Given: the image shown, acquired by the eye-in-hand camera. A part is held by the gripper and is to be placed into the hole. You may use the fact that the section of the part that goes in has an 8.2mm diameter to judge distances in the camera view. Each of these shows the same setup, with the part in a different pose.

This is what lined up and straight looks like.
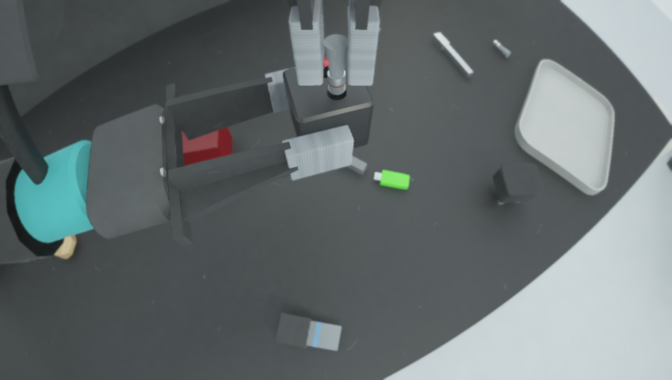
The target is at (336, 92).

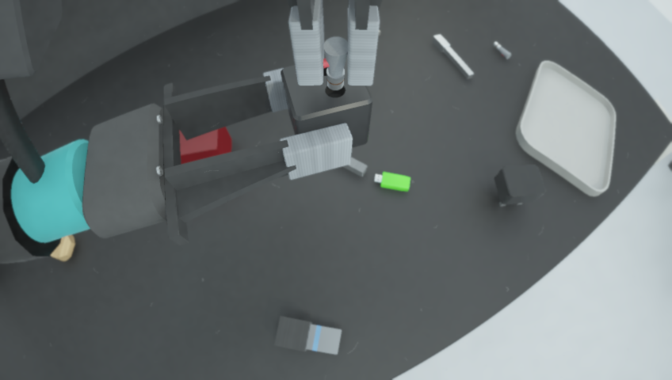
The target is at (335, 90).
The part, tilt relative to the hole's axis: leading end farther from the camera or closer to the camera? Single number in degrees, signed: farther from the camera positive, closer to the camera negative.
12

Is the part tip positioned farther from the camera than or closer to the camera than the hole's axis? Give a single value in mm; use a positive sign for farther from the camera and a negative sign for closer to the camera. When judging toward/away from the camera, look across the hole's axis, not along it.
4

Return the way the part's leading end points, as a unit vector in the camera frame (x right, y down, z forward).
[-0.02, 0.22, 0.97]

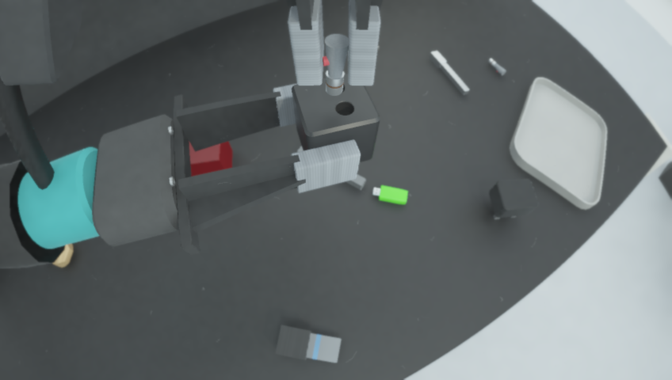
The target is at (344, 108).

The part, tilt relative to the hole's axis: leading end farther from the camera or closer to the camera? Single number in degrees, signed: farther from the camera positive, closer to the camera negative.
0

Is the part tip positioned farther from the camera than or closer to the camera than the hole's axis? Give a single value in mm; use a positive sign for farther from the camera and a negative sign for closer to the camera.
1

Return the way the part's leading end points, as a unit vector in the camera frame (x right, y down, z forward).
[-0.05, 0.45, 0.89]

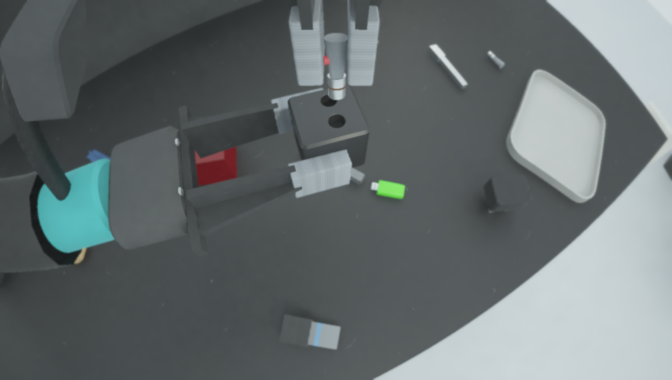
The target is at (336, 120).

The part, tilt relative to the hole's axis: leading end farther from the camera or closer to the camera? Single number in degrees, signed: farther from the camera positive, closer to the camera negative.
-17

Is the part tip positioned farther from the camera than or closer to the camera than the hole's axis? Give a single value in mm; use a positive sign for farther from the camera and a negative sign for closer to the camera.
-4

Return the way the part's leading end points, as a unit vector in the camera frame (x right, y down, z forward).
[0.01, 0.65, 0.76]

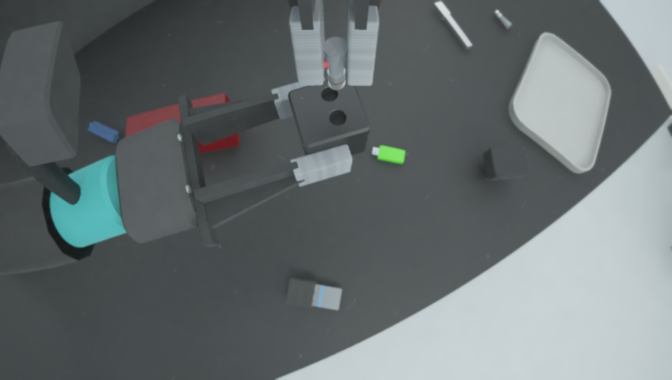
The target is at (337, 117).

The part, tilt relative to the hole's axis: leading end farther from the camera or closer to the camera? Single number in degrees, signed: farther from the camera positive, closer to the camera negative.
0

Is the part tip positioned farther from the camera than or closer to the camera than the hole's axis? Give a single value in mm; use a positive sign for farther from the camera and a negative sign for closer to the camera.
7

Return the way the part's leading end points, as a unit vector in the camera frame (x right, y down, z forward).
[0.01, 0.21, 0.98]

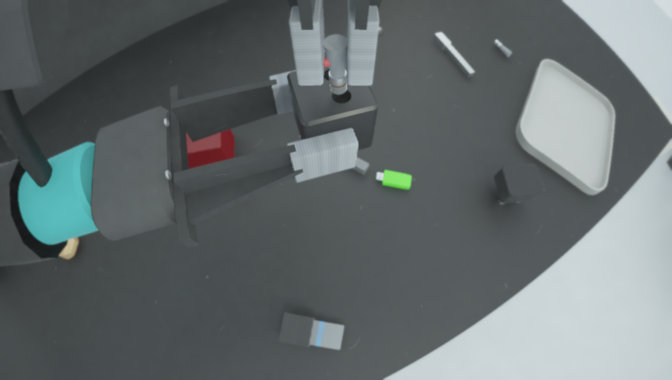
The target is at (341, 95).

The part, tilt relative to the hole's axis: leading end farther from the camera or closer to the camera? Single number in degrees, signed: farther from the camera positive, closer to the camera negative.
0

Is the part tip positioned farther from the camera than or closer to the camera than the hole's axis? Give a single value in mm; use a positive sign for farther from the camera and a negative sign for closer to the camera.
1

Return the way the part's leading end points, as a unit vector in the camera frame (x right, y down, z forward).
[0.05, 0.39, 0.92]

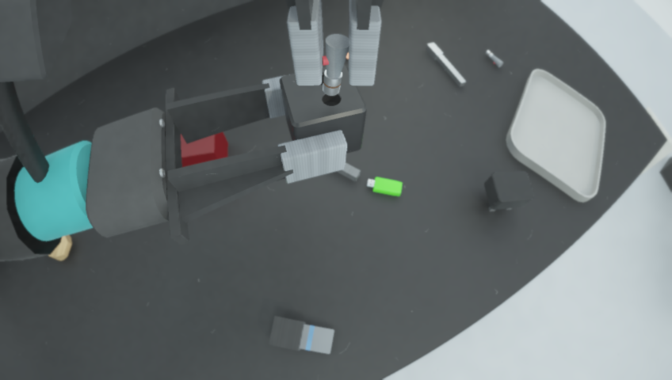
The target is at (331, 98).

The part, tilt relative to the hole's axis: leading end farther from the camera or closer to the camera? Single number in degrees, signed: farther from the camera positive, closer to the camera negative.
-1

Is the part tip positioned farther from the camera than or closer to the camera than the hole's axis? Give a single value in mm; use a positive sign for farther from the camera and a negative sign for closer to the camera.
-3

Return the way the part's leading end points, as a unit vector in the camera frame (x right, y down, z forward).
[-0.11, 0.45, 0.89]

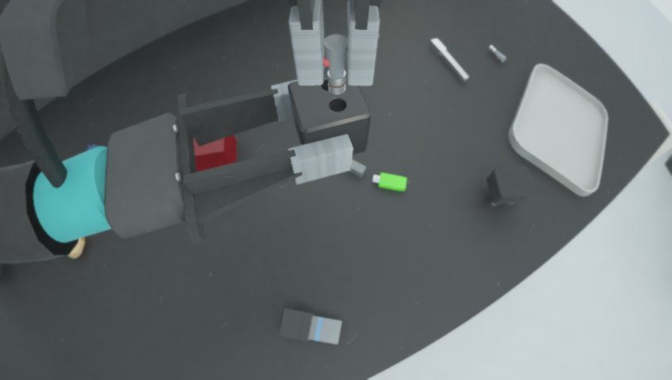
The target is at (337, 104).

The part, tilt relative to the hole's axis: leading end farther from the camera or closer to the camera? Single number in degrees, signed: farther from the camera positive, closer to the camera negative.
0

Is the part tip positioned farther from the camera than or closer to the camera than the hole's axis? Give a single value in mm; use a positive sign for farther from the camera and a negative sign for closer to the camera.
-5

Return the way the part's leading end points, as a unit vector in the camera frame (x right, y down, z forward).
[0.01, 0.40, 0.92]
